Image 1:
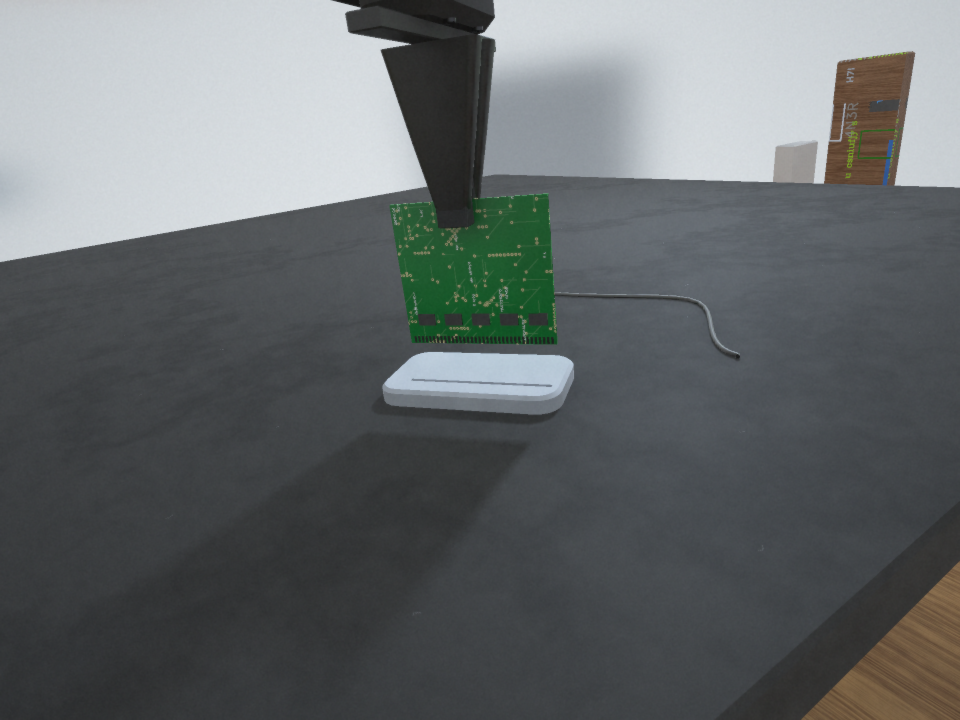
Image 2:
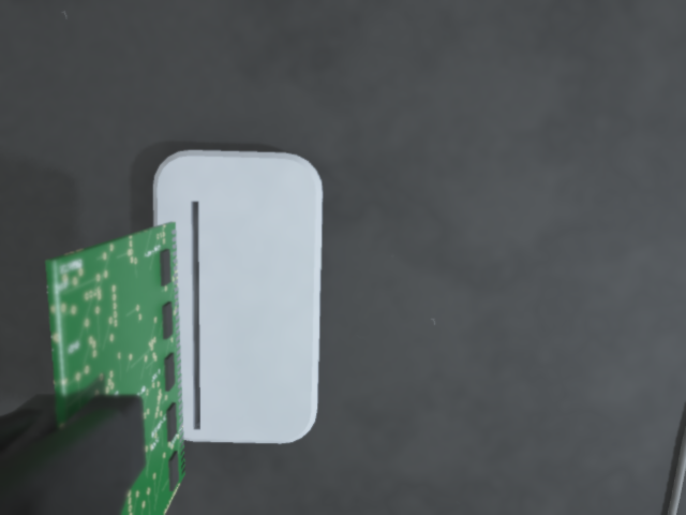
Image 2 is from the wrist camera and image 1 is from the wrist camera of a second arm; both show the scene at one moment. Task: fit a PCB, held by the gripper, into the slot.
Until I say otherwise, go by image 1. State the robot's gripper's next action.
Shift the PCB 4 mm left and 1 mm away from the camera. Then slide it straight in.
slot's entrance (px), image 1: (478, 382)
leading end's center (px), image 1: (482, 343)
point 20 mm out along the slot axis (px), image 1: (474, 346)
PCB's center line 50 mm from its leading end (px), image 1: (470, 241)
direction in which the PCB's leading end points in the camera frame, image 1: [0.11, 0.92, 0.38]
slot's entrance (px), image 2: (195, 318)
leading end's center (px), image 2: (178, 351)
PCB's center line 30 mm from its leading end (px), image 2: (142, 391)
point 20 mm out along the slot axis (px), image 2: (178, 336)
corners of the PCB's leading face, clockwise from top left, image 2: (170, 227), (176, 227), (185, 468), (179, 468)
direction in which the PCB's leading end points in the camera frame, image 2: [-0.01, -0.15, 0.99]
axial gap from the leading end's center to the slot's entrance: 21 mm
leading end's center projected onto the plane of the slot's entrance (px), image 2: (196, 331)
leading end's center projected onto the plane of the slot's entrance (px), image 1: (486, 382)
